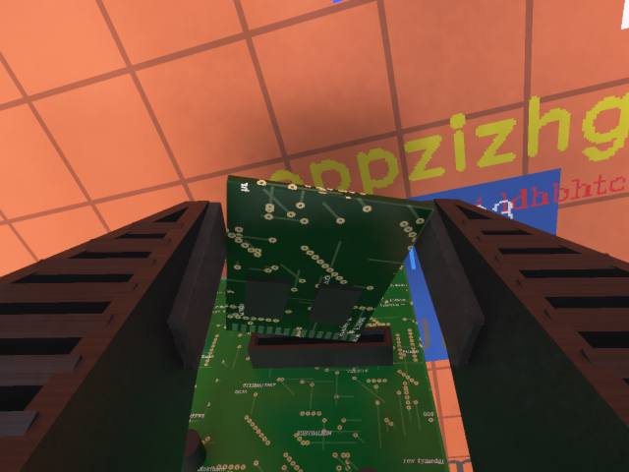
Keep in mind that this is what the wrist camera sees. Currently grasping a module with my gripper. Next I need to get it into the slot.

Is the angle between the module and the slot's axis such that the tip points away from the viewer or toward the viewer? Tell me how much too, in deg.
away, 21°
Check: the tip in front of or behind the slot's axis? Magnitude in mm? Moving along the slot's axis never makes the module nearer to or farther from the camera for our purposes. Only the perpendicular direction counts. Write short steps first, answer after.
Tip at (292, 333), slot at (319, 338)
Gap along the axis ≈ 5.6 mm
Pushed straight in, it lands at (295, 349)
Its miss has a component of 7.0 px toward the viewer
Scale that way ≈ 2.97 px/mm
Offset = 7.0 / 2.97 = 2.4 mm
Answer: in front, 2.4 mm
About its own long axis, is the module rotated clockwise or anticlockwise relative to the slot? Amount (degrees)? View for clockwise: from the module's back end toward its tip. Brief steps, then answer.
Across its tip, its midline runs from (226, 327) to (355, 338)
Matched to the slot, that would run from (227, 323) to (355, 343)
So it's rolled about 4° anticlockwise
Answer: anticlockwise, 4°
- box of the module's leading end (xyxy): [226, 324, 355, 341]
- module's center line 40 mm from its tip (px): (324, 224)
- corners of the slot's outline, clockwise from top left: (258, 336), (383, 332), (384, 340), (256, 343)
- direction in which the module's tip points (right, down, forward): [-0.18, 0.63, 0.76]
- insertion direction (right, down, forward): [0.11, 0.84, 0.53]
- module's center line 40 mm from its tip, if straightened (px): (263, 180)
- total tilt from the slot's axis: 25°
